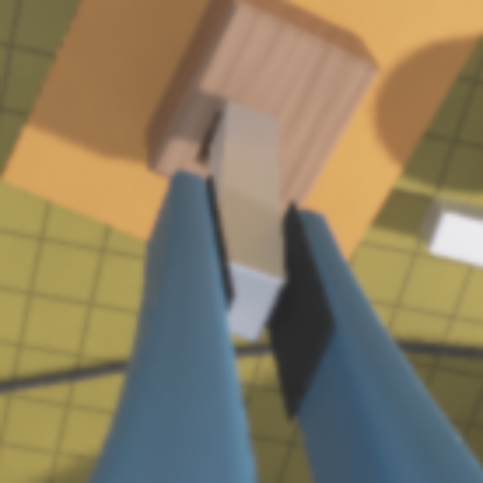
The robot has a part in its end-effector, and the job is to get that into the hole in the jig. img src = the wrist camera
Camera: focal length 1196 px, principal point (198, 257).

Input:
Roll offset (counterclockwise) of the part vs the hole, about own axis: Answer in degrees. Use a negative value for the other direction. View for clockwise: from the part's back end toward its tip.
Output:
6
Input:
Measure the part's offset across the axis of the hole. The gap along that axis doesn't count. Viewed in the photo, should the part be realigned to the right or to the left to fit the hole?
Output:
Left
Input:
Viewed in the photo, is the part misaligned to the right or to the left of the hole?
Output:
Right
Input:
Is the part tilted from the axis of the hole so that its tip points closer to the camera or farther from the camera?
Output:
farther
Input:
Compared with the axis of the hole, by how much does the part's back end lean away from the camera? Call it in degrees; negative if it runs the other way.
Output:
-4
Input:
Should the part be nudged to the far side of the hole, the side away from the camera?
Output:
Yes
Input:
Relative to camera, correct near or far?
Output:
Far
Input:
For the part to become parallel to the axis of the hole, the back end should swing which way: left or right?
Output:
right
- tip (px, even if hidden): (243, 131)
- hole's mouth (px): (231, 148)
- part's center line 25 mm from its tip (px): (241, 176)
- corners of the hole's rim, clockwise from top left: (218, 112), (269, 135), (243, 183), (193, 161)
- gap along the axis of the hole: 2.9 mm
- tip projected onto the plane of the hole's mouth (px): (242, 126)
